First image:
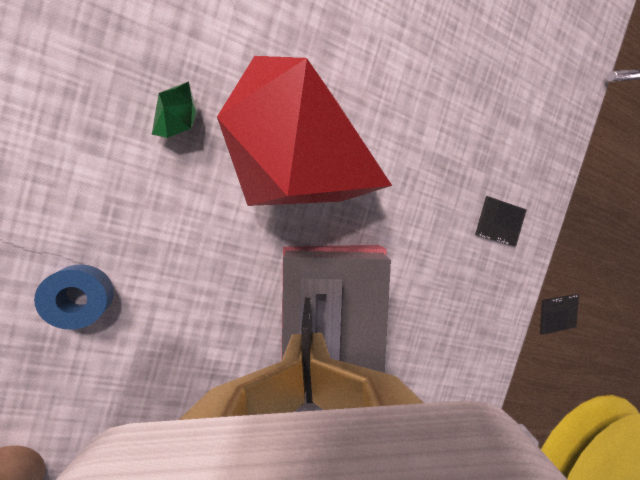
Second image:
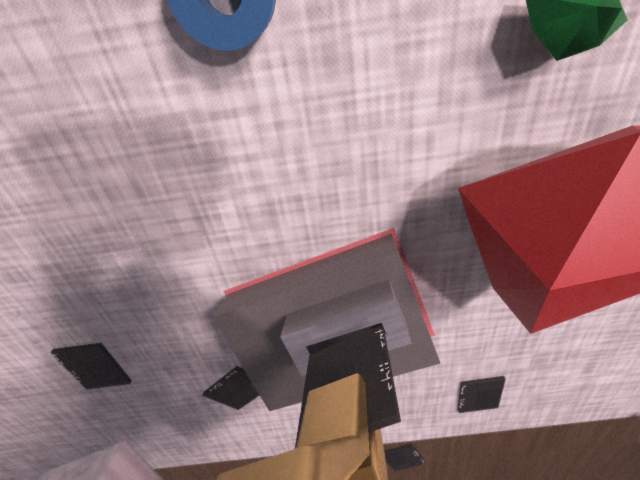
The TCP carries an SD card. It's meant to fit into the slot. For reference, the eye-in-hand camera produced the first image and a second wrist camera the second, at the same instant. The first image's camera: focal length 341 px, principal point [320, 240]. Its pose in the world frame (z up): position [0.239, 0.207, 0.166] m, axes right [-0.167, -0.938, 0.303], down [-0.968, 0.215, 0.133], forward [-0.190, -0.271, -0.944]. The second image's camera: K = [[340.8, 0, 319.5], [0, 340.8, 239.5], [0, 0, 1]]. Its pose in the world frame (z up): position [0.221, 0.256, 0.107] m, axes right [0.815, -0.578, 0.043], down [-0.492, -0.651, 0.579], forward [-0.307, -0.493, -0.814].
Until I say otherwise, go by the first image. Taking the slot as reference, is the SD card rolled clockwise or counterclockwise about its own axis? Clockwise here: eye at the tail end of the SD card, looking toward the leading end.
counterclockwise
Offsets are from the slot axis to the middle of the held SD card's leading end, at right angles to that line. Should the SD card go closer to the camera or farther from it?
Farther
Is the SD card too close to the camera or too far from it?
Too close
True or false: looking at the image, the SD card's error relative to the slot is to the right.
False
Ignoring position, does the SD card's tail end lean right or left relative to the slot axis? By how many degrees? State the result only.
1 deg left
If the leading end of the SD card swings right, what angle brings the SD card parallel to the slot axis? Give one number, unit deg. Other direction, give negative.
-1
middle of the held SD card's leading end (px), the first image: [309, 326]
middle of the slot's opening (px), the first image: [320, 324]
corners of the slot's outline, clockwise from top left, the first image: [315, 293], [326, 294], [324, 354], [314, 354]
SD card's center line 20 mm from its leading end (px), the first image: [308, 349]
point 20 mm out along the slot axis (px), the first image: [321, 345]
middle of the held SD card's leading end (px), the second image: [346, 343]
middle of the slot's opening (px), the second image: [345, 340]
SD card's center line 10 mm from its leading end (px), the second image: [346, 365]
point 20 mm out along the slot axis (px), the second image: [344, 386]
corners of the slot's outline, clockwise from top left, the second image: [305, 346], [381, 322], [386, 333], [311, 356]
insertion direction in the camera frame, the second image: [0.07, -0.34, 0.94]
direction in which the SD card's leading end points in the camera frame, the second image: [0.07, -0.33, 0.94]
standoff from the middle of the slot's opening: 7.8 mm
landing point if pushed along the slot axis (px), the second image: [346, 327]
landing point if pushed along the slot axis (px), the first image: [310, 319]
